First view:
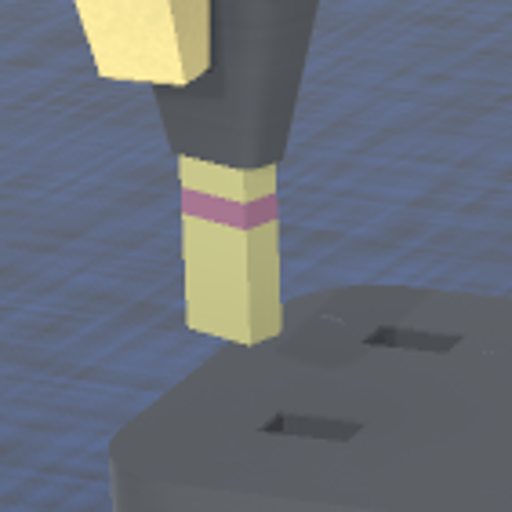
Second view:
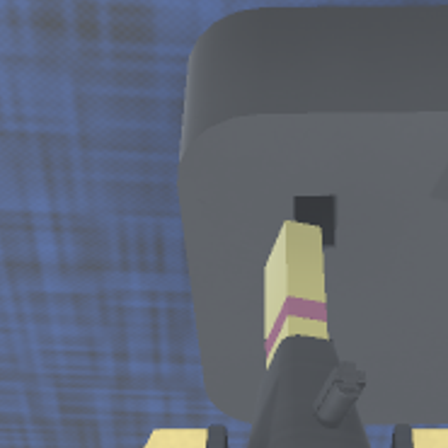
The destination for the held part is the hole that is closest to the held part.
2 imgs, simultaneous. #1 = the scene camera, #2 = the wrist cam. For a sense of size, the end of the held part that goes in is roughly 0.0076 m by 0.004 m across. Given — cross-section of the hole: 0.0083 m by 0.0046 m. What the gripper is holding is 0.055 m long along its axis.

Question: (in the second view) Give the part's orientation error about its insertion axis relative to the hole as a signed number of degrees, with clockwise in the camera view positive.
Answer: 18°

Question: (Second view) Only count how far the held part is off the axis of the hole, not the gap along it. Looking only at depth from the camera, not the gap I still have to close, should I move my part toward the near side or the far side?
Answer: Toward the far side.

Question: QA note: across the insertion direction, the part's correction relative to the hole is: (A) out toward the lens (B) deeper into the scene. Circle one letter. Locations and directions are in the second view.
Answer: B

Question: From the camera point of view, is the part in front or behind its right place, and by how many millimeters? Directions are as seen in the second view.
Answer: In front, 6 mm

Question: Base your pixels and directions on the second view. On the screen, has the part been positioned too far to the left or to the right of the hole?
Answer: It has been positioned too far to the left.

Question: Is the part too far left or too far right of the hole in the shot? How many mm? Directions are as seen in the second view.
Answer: Left, 3 mm
